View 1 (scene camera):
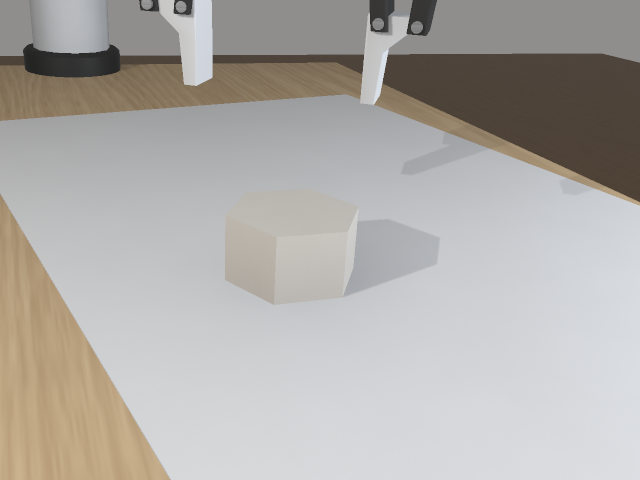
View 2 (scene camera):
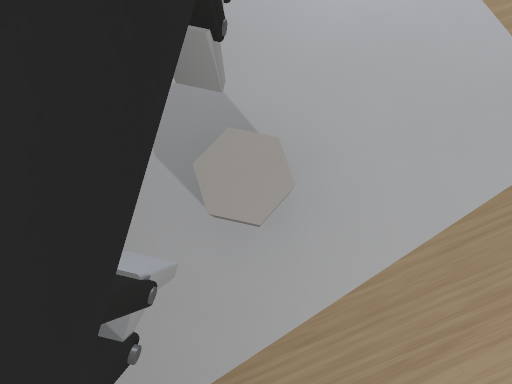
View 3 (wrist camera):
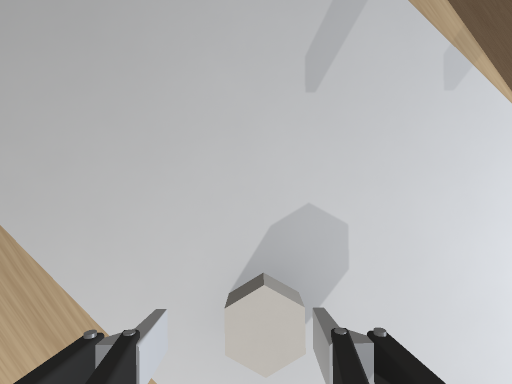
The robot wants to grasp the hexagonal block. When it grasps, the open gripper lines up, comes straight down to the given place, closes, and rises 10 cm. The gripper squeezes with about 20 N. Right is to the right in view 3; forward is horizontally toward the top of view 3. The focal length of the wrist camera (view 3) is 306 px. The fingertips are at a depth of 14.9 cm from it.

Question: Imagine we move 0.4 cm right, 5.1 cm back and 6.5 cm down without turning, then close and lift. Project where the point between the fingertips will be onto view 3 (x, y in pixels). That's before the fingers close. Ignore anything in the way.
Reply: (251, 360)

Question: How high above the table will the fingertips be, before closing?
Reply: 1.2 cm

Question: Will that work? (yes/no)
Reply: no
